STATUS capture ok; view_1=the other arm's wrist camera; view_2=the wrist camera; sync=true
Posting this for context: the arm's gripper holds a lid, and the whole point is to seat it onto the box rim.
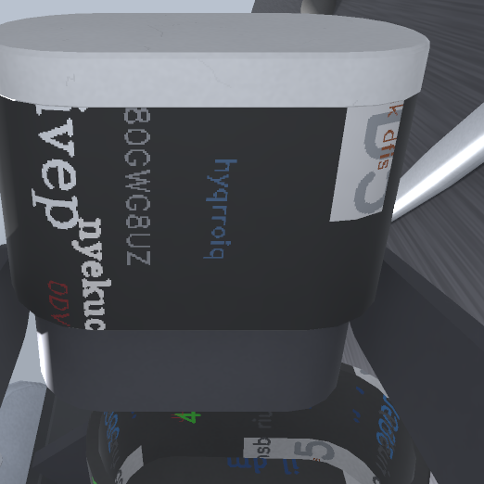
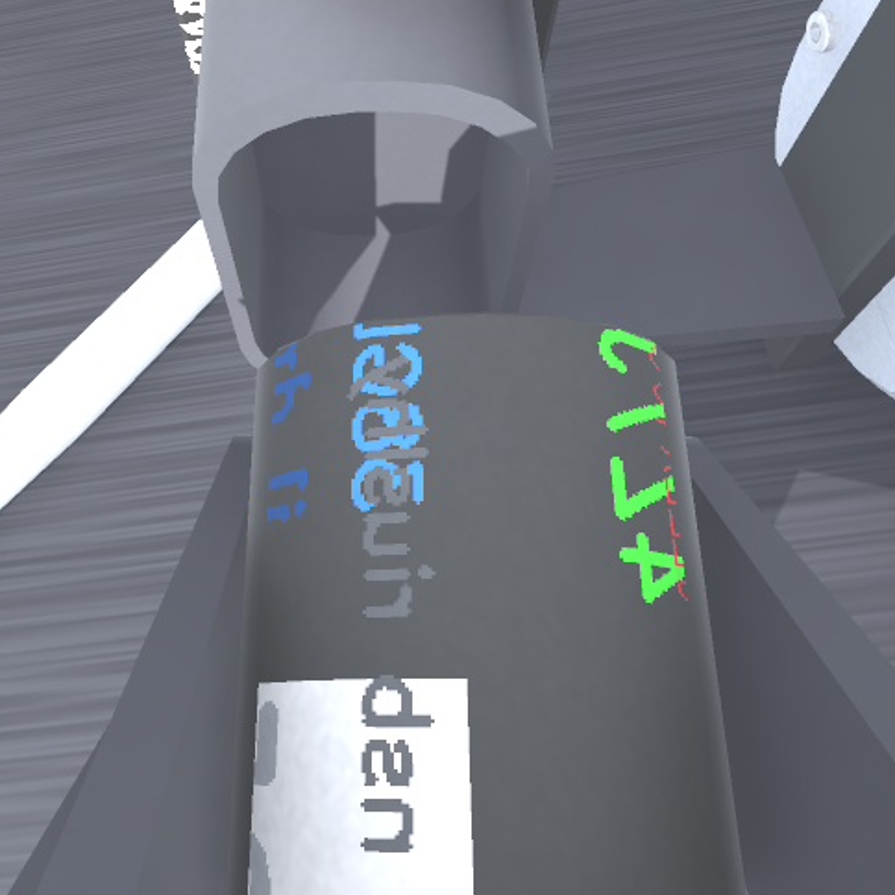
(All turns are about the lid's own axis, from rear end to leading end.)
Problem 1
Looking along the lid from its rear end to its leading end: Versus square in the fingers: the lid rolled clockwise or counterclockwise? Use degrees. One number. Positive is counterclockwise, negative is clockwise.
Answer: +4
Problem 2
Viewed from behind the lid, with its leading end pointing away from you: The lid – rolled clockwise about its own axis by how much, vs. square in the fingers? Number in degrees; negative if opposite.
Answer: -4
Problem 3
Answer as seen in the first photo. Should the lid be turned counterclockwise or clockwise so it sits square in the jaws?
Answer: Counterclockwise
